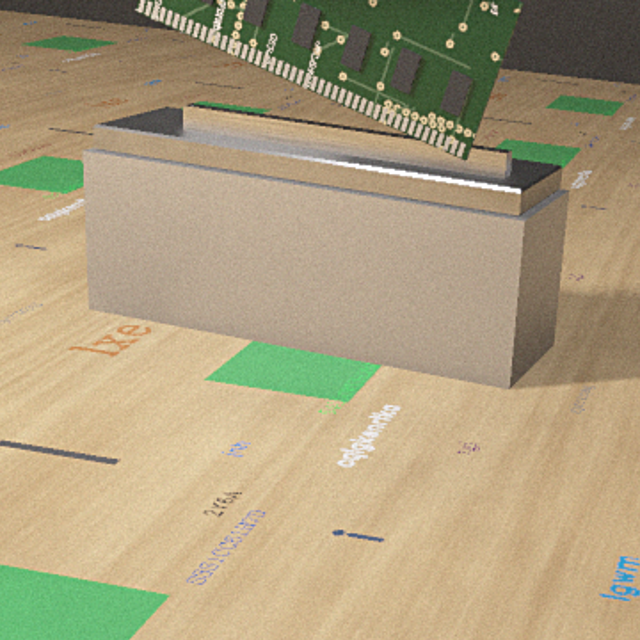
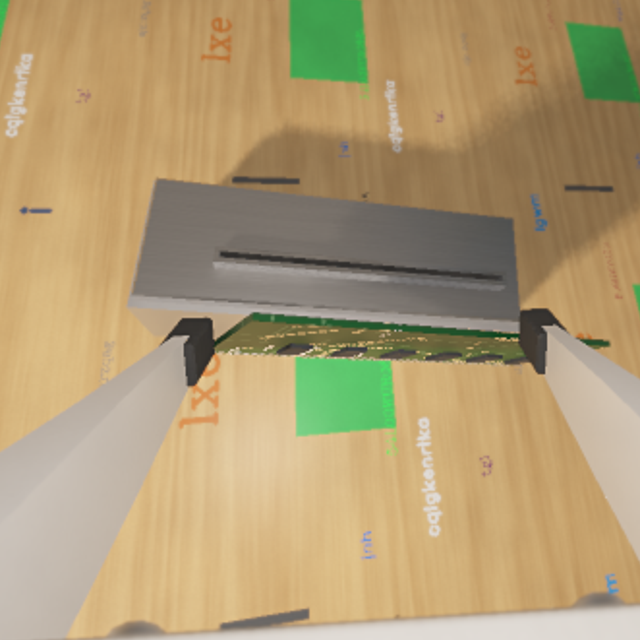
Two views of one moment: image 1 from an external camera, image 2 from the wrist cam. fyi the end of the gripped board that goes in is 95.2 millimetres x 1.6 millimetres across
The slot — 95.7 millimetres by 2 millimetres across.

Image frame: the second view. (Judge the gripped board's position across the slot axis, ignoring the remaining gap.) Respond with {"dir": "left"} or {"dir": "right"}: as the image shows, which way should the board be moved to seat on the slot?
{"dir": "left"}
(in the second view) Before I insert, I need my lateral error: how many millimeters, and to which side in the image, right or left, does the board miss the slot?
1.0 mm, right
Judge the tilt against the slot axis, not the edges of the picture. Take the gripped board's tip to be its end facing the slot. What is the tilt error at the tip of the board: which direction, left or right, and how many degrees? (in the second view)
Left, 16°
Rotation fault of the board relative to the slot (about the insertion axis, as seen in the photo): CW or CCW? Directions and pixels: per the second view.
CCW
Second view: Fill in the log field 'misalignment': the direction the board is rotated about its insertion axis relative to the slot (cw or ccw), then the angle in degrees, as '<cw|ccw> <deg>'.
ccw 3
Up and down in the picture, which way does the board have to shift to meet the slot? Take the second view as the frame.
Up
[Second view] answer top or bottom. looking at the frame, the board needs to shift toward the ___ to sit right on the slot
top
